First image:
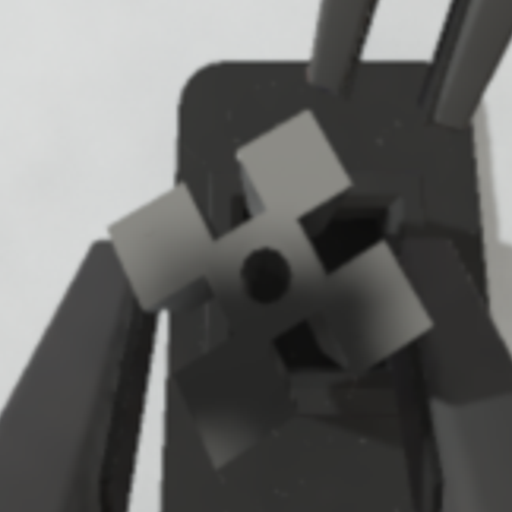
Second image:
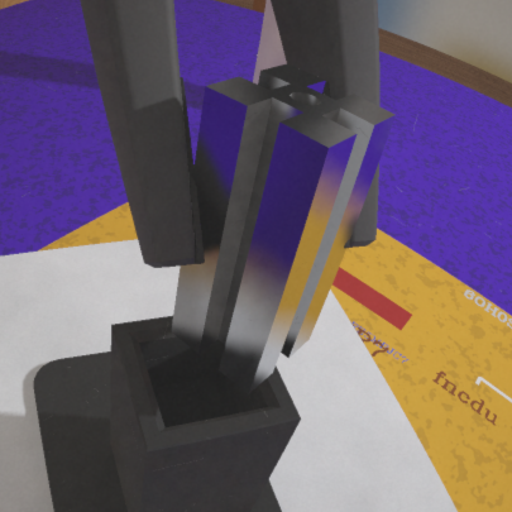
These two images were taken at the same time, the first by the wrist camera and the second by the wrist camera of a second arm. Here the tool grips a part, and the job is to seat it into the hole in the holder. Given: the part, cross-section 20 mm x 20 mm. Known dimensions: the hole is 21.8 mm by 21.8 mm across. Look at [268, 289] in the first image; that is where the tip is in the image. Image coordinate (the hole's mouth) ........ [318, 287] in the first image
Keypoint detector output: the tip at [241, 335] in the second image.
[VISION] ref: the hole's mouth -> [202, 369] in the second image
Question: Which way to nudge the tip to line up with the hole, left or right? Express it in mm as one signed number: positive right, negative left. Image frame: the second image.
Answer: -6.0

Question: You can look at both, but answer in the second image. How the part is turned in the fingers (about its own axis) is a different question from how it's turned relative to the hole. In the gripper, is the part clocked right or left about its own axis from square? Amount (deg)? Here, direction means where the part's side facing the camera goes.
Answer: right, 30 deg

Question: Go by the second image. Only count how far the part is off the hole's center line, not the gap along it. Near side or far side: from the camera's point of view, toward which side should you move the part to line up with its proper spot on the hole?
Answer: Near side

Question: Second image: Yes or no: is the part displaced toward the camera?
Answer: No

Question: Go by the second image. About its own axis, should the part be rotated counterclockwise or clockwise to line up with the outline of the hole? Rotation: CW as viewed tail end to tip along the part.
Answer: clockwise

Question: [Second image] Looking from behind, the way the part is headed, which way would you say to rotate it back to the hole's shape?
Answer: Clockwise.
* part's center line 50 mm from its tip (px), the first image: [265, 275]
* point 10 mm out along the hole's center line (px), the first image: [322, 285]
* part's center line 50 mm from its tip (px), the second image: [304, 103]
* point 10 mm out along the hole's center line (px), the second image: [209, 337]
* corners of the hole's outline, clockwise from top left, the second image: [139, 337], [234, 323], [269, 402], [165, 423]
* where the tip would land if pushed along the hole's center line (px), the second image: [234, 362]
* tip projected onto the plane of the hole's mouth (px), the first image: [268, 290]
